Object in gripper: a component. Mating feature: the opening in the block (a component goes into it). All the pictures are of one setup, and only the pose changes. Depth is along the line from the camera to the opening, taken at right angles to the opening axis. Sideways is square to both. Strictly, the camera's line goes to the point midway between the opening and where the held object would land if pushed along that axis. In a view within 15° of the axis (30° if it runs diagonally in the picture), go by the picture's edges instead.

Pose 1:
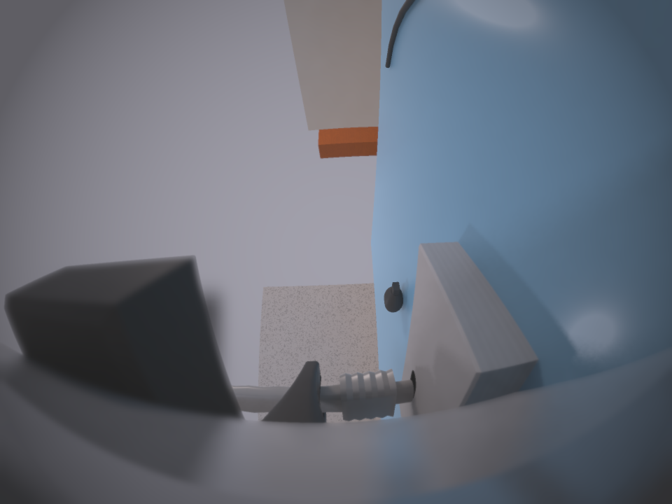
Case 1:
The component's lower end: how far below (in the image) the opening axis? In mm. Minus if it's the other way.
2
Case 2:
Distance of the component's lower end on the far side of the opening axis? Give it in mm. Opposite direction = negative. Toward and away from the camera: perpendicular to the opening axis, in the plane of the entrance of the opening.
2
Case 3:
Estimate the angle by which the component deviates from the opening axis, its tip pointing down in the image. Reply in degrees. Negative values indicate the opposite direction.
-3
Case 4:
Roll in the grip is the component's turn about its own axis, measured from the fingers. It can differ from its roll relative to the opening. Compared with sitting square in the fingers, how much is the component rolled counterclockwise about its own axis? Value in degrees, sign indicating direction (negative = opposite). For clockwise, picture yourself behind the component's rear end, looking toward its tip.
-10
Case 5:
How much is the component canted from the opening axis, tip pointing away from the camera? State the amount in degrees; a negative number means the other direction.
2
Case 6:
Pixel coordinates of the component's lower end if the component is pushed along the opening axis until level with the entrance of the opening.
(412, 390)
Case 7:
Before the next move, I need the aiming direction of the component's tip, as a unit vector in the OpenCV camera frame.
[1.00, -0.07, 0.01]

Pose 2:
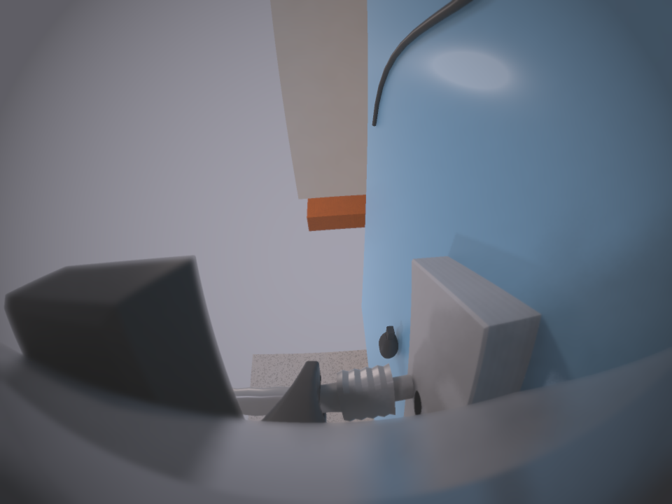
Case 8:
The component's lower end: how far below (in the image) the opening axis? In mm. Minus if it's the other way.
-7
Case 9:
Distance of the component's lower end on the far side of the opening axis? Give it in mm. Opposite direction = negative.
2
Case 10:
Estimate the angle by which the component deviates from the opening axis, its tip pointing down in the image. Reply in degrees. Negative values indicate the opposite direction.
-3
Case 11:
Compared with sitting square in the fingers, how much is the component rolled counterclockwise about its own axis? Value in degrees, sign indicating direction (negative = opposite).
0
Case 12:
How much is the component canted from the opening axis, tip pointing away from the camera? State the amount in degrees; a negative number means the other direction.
-5
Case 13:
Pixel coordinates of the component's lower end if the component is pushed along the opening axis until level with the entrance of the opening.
(413, 386)
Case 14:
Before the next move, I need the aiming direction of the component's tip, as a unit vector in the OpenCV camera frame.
[0.99, -0.15, -0.04]
